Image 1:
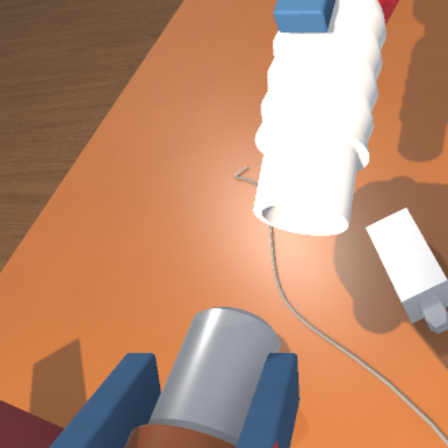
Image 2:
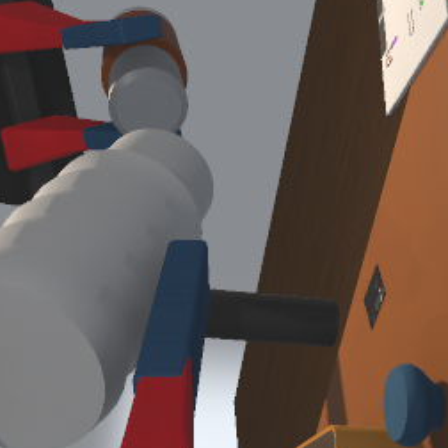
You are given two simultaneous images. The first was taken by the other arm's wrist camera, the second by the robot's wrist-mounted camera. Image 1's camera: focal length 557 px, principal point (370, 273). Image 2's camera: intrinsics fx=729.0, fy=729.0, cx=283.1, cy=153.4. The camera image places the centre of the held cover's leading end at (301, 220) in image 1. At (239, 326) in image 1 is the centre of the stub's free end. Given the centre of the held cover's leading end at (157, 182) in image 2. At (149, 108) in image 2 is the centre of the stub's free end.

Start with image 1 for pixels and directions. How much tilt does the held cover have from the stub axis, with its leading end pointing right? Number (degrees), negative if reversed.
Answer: +9
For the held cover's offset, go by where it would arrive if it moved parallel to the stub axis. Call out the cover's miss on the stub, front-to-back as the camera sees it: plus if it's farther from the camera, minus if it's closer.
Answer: -2.7 mm
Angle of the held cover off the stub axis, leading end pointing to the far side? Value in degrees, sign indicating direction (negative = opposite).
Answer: +20
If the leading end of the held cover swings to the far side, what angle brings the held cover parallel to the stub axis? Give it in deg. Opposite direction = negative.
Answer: -20
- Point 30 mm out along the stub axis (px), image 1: (273, 234)
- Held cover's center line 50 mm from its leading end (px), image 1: (326, 65)
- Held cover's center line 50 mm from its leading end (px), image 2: (61, 302)
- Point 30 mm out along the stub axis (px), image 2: (154, 147)
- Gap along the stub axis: 36.0 mm
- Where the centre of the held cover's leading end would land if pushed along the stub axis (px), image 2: (151, 130)
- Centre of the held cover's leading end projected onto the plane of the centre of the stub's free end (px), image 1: (264, 329)
